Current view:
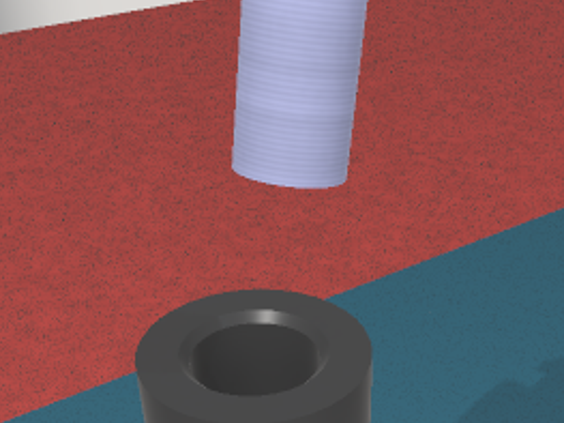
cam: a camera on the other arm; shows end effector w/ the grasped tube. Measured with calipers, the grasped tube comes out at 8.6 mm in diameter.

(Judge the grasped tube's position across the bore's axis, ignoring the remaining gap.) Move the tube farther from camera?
No
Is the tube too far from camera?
Yes
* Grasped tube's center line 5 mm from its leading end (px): (295, 101)
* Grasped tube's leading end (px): (289, 172)
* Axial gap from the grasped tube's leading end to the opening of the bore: 13.9 mm
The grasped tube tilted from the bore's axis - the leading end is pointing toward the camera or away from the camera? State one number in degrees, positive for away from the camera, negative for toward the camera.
-11
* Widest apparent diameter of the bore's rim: 132 px
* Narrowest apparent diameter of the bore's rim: 74 px
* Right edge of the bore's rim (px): (319, 347)
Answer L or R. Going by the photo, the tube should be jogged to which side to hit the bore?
L
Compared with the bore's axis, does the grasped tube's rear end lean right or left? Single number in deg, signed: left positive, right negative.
-7
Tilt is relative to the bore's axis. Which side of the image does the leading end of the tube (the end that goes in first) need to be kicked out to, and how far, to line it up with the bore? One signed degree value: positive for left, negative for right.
-7°
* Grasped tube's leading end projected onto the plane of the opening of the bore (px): (294, 330)
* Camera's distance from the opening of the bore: 8.0 cm
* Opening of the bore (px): (254, 350)
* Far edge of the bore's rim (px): (253, 315)
